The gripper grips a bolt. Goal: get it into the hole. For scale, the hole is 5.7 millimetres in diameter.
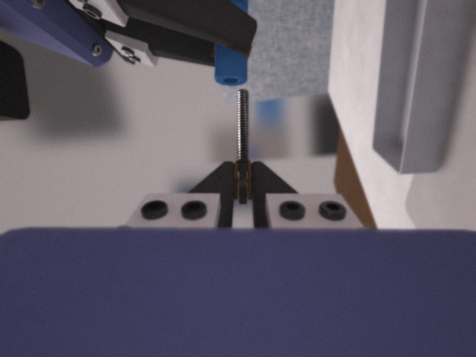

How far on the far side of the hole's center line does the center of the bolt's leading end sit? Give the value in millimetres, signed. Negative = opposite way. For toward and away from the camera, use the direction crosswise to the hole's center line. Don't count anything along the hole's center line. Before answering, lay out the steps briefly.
Tip at [243, 91], hole at [231, 80]
Gap along the axis ≈ 0.9 mm
Pushed straight in, it lands at [243, 89]
Its miss has a component of 8.4 px away from the camera
Scale that way ≈ 0.81 px/mm
Offset = 8.4 / 0.81 = 10.4 mm
=> 10.4

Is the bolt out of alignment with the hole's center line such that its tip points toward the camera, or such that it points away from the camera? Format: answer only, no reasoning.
Away

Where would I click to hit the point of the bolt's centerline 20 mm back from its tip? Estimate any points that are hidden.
[243, 136]

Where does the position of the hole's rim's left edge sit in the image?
[223, 80]

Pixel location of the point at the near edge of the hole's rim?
[230, 78]

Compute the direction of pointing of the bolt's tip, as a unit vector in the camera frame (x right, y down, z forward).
[0.01, -0.98, 0.21]

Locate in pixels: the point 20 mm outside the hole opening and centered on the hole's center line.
[230, 134]

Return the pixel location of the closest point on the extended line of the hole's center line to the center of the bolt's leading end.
[230, 83]

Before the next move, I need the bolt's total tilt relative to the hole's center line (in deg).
15
